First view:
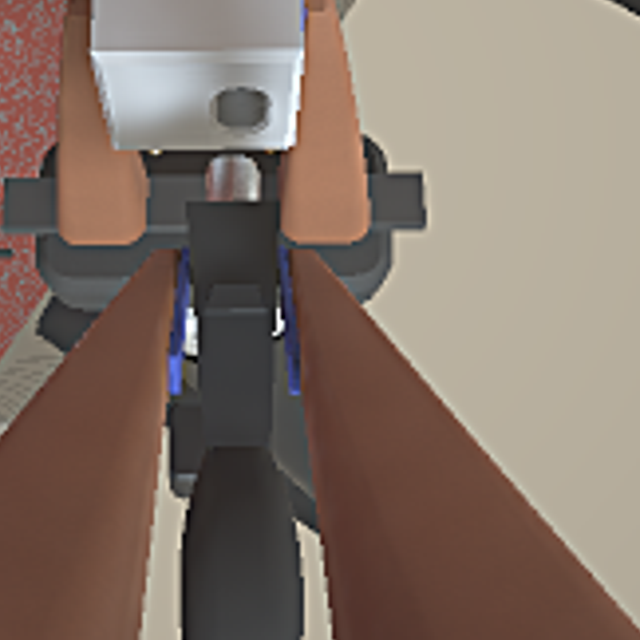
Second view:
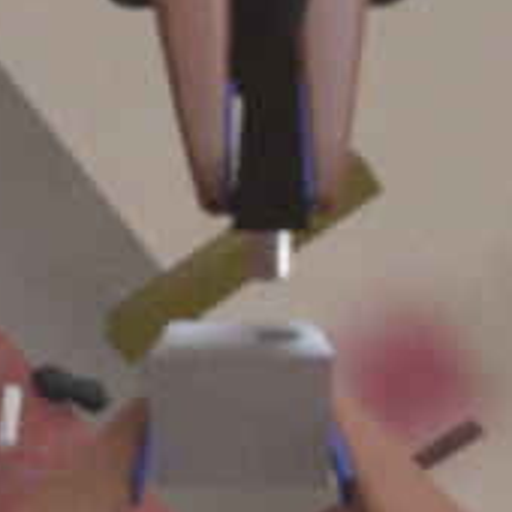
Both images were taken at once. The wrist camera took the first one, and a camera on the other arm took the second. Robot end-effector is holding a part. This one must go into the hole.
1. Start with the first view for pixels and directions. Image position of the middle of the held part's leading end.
(231, 172)
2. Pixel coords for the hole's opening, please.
(240, 112)
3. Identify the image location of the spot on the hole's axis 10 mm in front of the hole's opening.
(241, 164)
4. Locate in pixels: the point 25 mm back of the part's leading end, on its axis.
(235, 315)
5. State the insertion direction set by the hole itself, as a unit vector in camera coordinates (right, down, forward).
[0.00, -0.89, 0.47]
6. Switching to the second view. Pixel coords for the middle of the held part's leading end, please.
(267, 278)
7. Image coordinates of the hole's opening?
(275, 333)
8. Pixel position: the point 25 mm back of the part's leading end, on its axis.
(269, 153)
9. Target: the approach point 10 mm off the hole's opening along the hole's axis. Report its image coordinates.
(275, 285)
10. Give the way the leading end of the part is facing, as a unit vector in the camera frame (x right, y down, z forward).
[-0.01, 0.99, 0.12]
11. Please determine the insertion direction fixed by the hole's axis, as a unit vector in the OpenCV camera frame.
[0.00, 0.99, 0.12]
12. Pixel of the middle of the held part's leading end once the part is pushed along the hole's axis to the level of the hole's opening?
(267, 334)
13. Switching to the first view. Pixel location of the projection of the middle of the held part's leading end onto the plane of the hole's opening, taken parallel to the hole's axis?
(231, 114)
